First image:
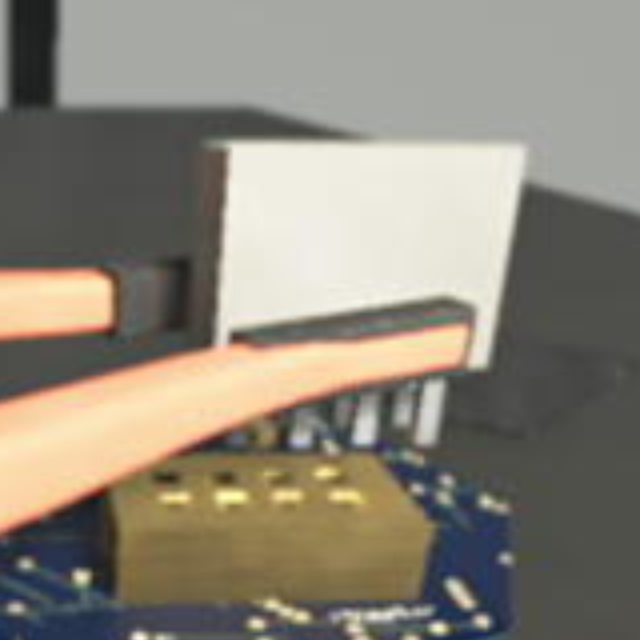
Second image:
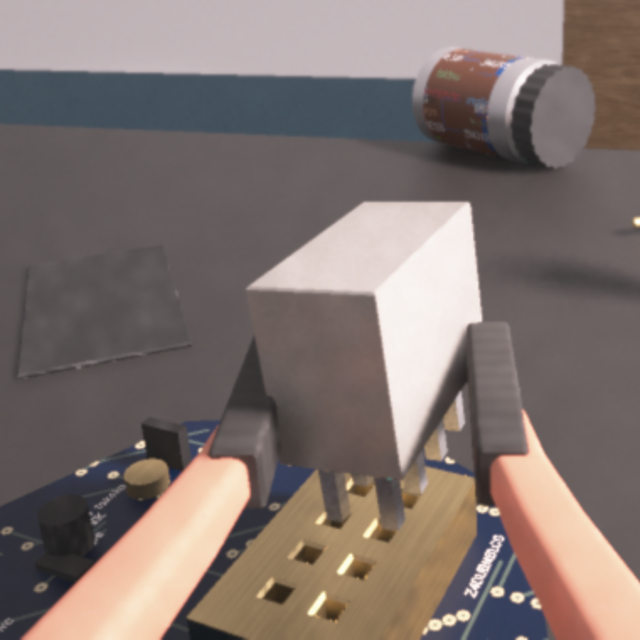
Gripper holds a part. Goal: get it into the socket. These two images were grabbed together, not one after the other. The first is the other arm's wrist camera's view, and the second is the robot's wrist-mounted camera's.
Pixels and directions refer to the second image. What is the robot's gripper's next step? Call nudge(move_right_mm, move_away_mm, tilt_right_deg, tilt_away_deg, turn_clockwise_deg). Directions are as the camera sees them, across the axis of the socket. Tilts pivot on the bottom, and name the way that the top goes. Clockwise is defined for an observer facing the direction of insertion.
nudge(-8.6, -1.7, 5, -3, 2)

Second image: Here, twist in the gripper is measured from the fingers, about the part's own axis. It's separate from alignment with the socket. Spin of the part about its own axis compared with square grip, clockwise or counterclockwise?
clockwise
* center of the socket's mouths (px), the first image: (256,488)
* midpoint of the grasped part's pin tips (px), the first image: (318,433)
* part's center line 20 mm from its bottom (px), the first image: (338,274)
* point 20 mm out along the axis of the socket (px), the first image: (273,348)
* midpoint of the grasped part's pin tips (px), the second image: (400,467)
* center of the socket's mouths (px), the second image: (345,541)
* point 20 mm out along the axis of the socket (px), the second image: (336,423)
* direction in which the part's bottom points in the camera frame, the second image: [0.12, 0.94, 0.32]
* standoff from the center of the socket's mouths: 10.7 mm
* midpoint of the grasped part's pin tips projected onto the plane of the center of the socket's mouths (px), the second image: (403,528)
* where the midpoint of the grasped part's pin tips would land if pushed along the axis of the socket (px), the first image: (307,508)
